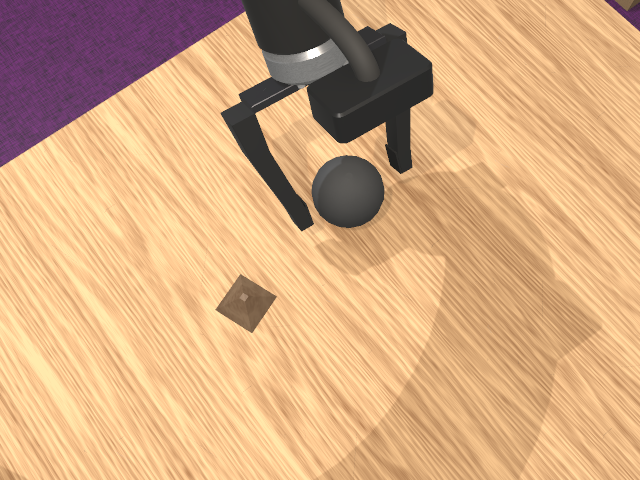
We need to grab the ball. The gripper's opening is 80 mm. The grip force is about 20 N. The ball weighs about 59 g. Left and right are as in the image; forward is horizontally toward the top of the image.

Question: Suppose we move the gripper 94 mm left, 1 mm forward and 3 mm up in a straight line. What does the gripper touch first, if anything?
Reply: The ball
